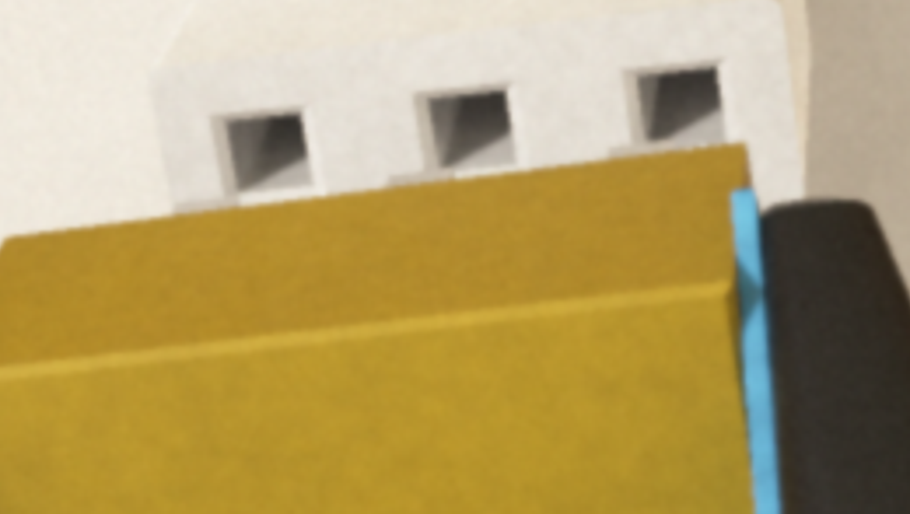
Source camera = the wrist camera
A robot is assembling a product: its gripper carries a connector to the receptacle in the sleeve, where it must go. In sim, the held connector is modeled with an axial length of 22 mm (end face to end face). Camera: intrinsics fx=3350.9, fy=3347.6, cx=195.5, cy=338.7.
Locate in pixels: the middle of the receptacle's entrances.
(471, 136)
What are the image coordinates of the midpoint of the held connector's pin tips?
(426, 202)
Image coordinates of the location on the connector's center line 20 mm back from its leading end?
(349, 438)
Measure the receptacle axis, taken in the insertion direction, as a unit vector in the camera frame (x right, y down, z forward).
[0.18, -0.40, 0.90]
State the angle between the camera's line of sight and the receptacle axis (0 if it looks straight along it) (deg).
21 deg
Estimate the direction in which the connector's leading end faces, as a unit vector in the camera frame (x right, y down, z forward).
[0.18, -0.40, 0.90]
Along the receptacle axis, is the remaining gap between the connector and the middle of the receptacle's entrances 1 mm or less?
No
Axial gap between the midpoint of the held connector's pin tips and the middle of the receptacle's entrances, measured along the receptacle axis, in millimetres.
8 mm
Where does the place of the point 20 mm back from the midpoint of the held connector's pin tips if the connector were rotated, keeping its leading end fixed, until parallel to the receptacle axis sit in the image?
(349, 438)
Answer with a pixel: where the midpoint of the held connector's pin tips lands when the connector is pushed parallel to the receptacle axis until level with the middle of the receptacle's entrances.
(450, 129)
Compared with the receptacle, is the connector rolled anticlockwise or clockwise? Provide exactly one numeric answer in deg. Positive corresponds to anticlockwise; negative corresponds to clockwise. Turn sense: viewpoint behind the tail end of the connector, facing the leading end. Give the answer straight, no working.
1
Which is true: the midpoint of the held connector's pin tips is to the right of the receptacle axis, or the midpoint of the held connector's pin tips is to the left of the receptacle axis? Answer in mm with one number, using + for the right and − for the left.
-1
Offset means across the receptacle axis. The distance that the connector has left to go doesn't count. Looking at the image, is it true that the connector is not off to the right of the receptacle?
Yes
